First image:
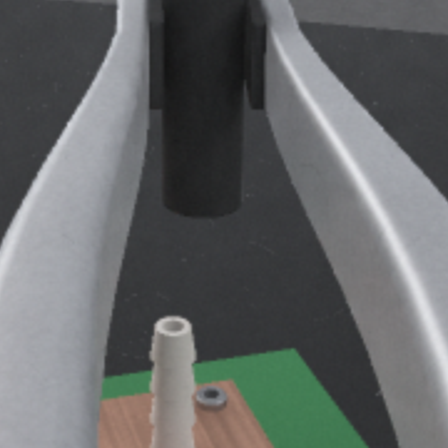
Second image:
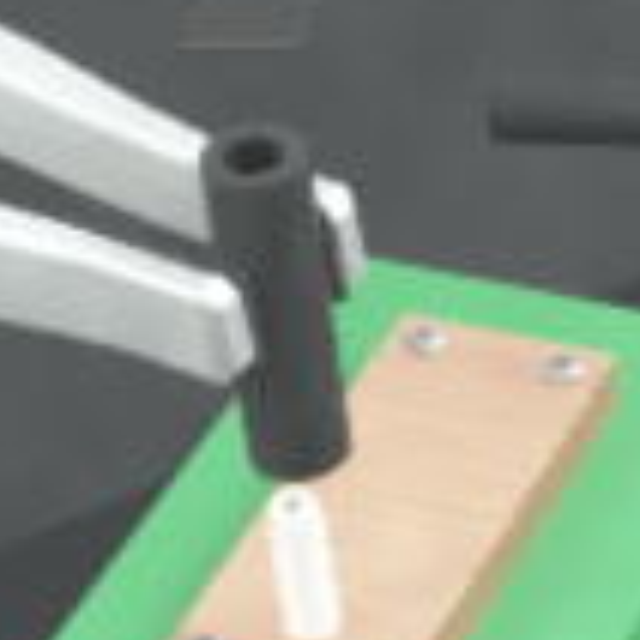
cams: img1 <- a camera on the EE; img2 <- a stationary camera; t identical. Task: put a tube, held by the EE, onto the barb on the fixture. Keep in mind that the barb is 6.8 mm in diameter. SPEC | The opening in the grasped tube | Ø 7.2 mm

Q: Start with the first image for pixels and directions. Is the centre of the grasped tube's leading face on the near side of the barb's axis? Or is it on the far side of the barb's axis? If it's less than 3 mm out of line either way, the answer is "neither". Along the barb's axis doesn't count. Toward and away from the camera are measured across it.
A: far side

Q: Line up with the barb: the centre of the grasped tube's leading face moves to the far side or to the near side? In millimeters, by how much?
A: near side, 8.2 mm

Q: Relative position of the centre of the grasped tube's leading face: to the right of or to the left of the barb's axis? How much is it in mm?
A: right, 4.4 mm
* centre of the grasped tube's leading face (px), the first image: (202, 202)
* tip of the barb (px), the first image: (173, 326)
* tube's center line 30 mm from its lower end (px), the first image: (203, 11)
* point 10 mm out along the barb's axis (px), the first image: (173, 262)
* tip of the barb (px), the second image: (292, 504)
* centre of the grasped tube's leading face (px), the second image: (300, 451)
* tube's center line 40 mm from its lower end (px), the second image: (258, 187)
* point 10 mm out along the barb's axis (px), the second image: (282, 443)
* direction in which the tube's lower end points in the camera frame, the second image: [-0.03, 0.77, 0.64]
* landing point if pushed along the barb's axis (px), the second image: (316, 548)
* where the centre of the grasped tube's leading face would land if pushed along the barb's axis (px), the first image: (201, 299)

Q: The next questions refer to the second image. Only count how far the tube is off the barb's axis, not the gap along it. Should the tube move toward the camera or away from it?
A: away

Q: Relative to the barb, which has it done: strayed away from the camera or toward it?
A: toward

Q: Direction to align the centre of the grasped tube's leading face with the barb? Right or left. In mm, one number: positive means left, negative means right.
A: 2.0

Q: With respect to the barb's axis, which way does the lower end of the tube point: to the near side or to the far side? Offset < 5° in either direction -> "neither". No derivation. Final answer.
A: neither
